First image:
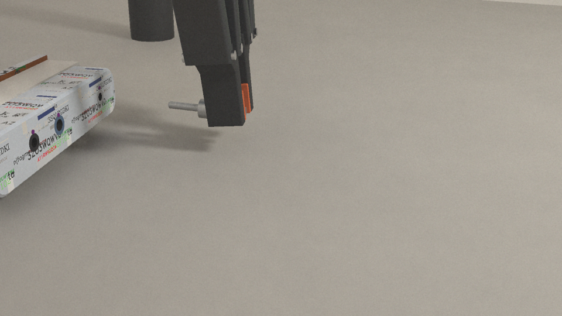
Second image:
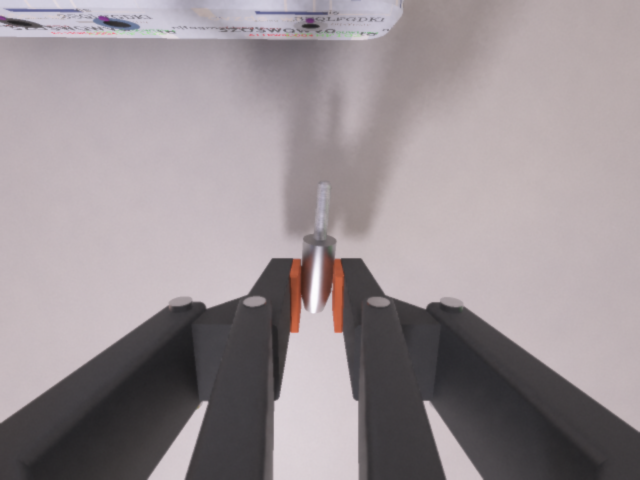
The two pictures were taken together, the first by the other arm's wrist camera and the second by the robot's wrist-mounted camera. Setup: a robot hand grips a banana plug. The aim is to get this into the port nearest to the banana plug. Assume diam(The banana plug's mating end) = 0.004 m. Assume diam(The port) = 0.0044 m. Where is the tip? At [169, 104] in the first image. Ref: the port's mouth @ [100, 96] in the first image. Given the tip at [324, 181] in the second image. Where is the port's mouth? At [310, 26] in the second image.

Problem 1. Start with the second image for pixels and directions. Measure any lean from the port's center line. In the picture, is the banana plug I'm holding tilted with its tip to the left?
No

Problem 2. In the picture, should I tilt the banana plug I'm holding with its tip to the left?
Yes

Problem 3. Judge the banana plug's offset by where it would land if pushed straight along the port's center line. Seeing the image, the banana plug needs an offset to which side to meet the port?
The left

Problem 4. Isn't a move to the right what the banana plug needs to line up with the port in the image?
No

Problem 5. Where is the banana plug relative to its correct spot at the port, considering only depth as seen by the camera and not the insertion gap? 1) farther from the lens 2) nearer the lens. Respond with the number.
1

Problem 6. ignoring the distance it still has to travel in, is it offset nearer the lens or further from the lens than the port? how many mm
further from the lens, 3.2 mm

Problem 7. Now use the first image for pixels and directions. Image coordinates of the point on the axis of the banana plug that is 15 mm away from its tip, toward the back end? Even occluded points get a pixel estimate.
[195, 107]

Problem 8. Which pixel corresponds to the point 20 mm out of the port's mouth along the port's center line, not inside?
[135, 99]

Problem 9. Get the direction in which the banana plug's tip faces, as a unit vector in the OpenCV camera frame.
[-0.98, -0.12, 0.18]

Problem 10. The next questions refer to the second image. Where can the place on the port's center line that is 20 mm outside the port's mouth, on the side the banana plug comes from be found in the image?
[310, 117]

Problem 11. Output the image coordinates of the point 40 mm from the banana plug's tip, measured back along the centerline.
[314, 301]

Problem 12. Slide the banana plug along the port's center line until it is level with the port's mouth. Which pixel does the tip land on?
[326, 30]

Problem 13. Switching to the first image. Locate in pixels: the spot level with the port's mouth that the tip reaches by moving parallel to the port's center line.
[103, 100]
